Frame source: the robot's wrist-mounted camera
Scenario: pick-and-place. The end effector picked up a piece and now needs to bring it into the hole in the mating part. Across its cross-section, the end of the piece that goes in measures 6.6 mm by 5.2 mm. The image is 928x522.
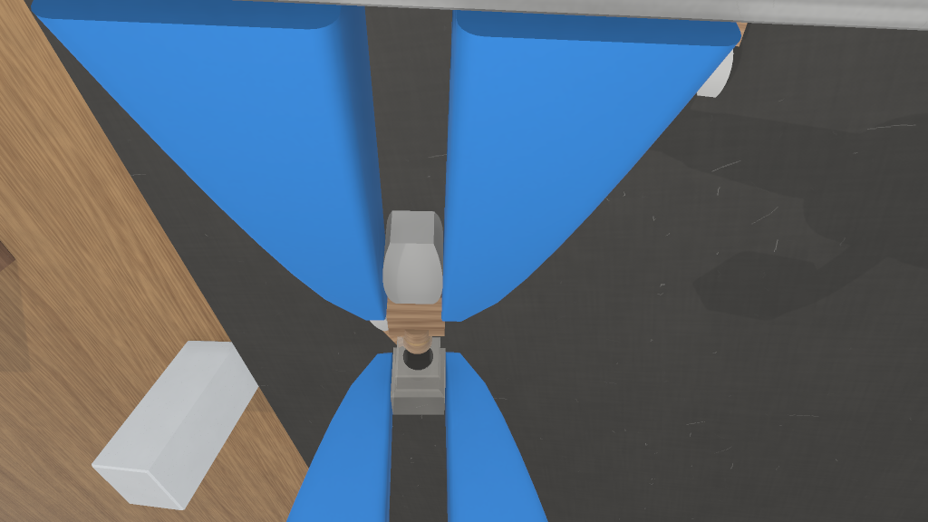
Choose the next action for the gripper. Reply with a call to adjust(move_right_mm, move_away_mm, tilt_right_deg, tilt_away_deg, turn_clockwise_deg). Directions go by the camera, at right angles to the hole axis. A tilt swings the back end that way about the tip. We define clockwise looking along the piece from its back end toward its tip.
adjust(0.0, 0.0, 0, 0, 0)
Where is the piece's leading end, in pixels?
(417, 341)
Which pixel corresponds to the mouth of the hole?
(418, 356)
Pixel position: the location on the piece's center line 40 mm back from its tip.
(413, 238)
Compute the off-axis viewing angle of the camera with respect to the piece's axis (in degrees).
26 degrees
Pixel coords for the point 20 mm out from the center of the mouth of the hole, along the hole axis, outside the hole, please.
(416, 316)
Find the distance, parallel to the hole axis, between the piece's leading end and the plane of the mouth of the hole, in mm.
8.0 mm
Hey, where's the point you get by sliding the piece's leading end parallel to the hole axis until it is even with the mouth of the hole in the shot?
(418, 356)
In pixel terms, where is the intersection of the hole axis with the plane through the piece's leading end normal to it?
(417, 341)
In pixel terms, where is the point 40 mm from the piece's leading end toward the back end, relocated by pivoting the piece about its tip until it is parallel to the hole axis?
(414, 238)
